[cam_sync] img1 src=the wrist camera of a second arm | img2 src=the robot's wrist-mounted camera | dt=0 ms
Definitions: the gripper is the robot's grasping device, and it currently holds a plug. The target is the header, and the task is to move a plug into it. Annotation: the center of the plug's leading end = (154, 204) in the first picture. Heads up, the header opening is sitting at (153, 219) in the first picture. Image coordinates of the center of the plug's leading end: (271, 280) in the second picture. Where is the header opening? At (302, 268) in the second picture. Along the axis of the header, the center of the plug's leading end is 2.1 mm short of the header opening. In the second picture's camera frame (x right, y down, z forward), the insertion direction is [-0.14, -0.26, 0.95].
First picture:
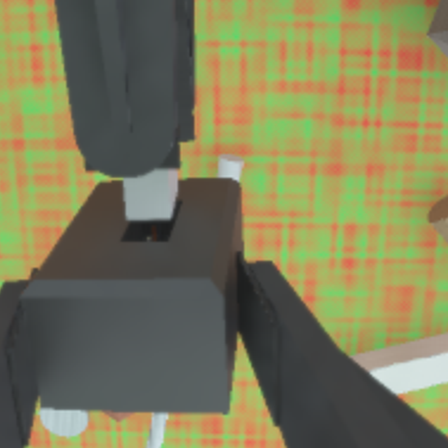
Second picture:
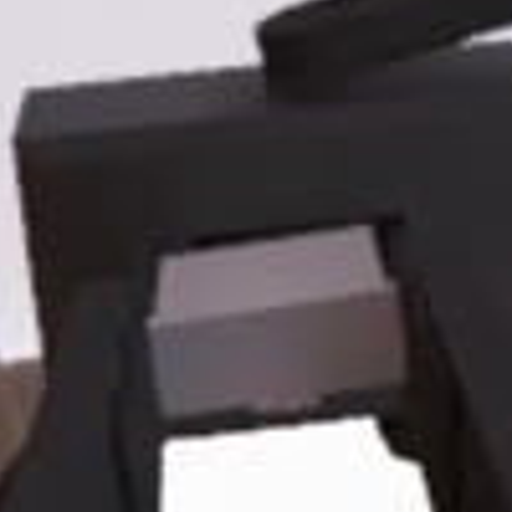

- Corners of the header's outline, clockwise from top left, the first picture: (140, 201), (182, 200), (168, 241), (119, 242)
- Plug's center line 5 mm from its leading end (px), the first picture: (152, 180)
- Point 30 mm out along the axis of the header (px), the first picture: (139, 71)
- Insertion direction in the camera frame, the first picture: [0.08, 0.92, 0.38]
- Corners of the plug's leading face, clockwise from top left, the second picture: (161, 257), (368, 224), (380, 302), (176, 335)
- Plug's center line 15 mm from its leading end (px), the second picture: (276, 334)
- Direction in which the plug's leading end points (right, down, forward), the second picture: [-0.08, -0.27, 0.96]
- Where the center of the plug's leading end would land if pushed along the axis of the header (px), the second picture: (269, 273)
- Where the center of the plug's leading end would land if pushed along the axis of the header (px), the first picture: (155, 213)

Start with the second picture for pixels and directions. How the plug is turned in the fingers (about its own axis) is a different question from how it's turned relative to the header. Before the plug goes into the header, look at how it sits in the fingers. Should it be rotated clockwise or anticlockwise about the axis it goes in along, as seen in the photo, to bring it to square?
It should be rotated clockwise.

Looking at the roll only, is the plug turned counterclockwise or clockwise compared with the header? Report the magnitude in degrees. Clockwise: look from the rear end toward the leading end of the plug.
Counterclockwise, 4 degrees

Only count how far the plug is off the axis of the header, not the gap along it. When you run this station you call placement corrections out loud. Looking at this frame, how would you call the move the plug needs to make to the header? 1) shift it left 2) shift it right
2

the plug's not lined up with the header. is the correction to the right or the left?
to the right
